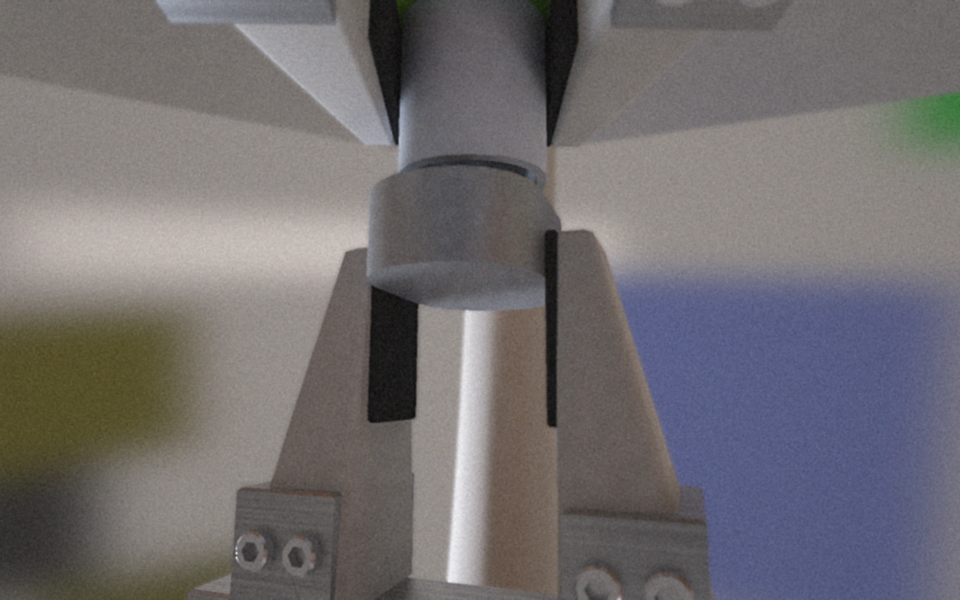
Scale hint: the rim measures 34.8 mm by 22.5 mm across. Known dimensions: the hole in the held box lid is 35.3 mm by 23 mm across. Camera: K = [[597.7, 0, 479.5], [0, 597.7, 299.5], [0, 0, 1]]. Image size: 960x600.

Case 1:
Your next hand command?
Swing the held box lid's rear end 2.1 degrees further from the camera, pivoting on its leading end. Roll it 20.0 degrees clockwise, as seen from its rear end. Then push it straight on.
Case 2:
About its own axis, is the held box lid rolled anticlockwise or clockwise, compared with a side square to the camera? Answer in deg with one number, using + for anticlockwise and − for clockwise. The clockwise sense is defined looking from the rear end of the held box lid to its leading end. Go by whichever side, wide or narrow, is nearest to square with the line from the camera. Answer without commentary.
20.0
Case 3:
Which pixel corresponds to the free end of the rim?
(472, 195)
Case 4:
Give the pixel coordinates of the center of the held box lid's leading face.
(472, 211)
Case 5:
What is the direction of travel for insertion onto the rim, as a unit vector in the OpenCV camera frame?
[0.00, -0.99, 0.15]
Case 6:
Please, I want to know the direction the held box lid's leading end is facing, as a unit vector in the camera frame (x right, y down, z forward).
[0.00, -0.98, 0.18]
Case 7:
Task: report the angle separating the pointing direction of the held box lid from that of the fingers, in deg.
2.1 degrees
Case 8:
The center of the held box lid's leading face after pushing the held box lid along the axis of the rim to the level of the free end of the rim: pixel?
(472, 195)
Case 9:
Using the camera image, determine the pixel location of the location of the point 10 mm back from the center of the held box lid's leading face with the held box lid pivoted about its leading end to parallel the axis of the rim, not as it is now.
(471, 272)
